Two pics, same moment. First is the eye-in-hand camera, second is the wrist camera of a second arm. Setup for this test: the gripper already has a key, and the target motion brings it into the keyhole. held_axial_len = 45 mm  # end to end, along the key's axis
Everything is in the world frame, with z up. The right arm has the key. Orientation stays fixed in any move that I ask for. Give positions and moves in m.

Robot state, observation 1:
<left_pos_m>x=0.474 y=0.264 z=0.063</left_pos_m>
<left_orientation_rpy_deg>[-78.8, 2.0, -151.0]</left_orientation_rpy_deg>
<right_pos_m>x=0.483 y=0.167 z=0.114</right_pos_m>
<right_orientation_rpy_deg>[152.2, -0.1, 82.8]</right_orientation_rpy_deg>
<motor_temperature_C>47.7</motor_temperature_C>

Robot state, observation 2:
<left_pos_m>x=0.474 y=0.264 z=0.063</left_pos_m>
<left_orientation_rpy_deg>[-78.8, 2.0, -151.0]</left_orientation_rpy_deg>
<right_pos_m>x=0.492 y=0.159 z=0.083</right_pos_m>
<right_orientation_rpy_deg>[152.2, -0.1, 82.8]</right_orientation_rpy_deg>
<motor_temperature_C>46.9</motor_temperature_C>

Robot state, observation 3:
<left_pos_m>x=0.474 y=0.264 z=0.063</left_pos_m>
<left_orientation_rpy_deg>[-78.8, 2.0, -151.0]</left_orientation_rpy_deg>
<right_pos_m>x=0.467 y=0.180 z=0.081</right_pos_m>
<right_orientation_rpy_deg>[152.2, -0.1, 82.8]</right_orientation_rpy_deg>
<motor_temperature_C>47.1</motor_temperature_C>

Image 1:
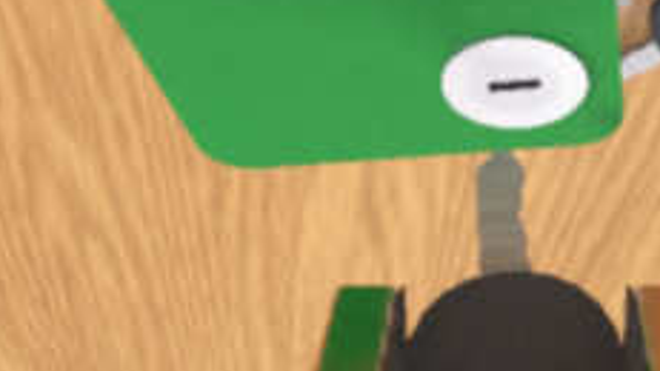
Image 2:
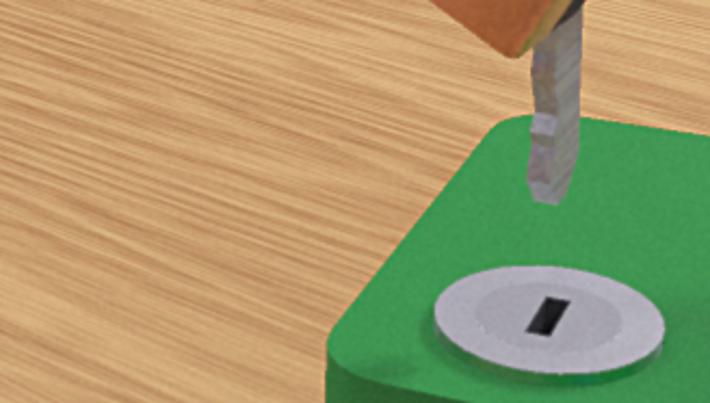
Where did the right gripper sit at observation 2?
x=0.492 y=0.159 z=0.083
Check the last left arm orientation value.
[-78.8, 2.0, -151.0]
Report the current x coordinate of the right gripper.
0.467 m
